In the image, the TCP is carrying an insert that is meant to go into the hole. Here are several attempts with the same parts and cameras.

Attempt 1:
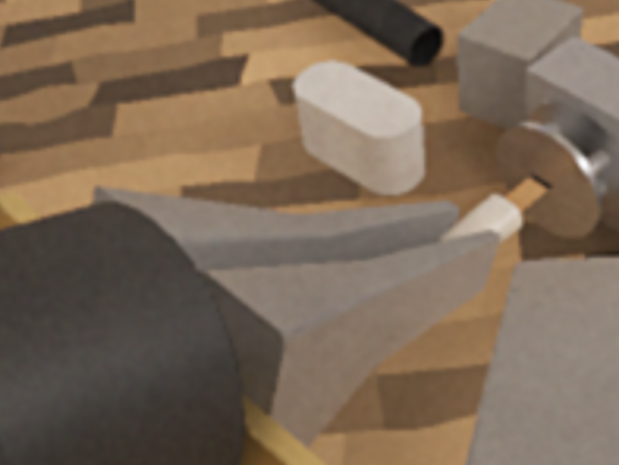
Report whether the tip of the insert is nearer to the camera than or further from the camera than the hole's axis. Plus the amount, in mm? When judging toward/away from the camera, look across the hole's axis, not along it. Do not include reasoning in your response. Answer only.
0.0 mm
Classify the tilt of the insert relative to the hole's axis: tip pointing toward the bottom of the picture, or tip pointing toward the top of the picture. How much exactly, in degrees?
0.0°

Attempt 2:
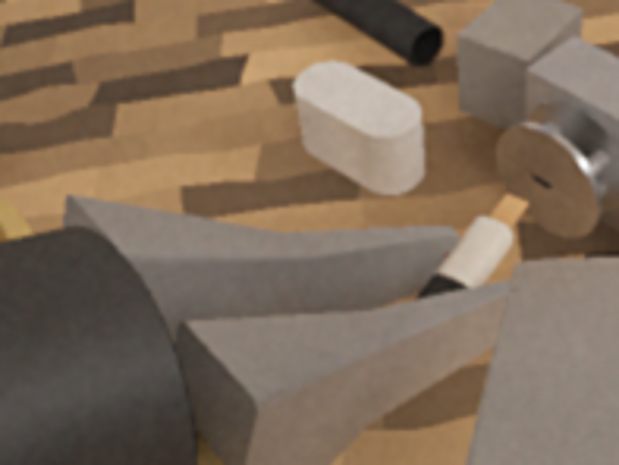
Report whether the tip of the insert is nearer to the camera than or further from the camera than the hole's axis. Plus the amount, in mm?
nearer, 3.4 mm
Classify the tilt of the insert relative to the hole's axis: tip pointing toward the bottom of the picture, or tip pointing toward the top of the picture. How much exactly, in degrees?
up, 10.7°

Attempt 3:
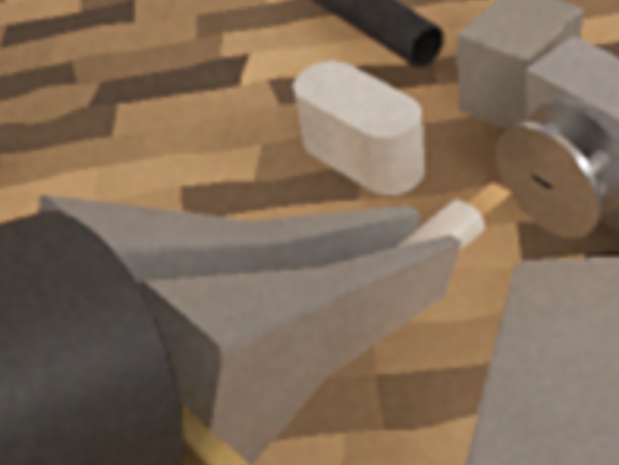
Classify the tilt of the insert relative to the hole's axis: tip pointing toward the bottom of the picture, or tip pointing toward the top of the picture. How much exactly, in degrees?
0.0°
